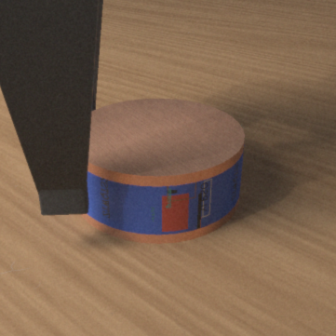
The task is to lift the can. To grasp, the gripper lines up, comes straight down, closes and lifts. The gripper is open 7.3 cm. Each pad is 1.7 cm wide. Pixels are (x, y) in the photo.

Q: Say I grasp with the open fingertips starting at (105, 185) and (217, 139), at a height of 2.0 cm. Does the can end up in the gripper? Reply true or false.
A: false
